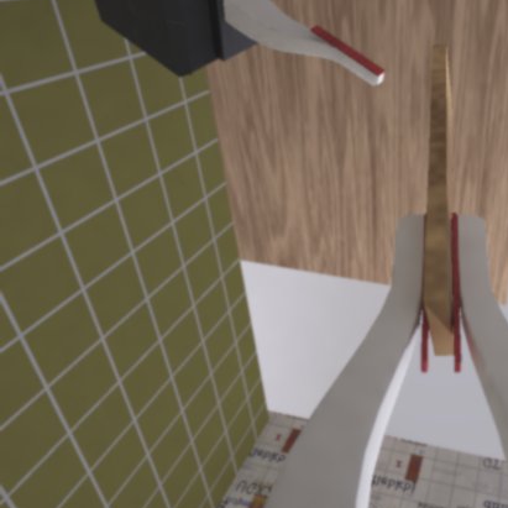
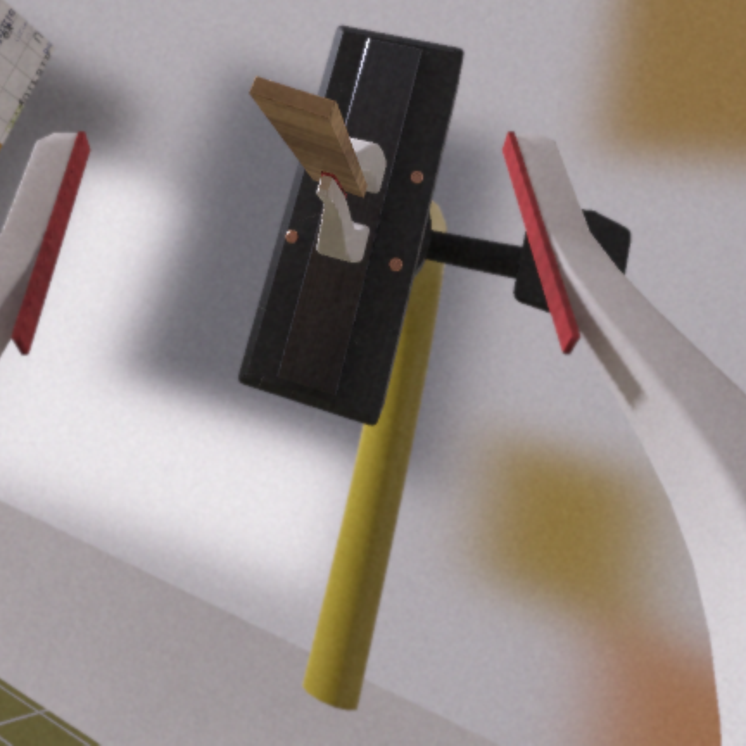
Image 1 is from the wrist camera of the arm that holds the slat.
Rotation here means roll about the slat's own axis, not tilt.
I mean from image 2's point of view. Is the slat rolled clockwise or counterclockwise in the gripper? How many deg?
5.6° clockwise
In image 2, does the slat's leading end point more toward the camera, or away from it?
Toward
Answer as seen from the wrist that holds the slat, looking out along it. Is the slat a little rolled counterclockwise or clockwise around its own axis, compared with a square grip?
Counterclockwise
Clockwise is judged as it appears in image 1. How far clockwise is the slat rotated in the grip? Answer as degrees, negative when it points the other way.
-5.6
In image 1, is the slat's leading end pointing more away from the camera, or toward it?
Away
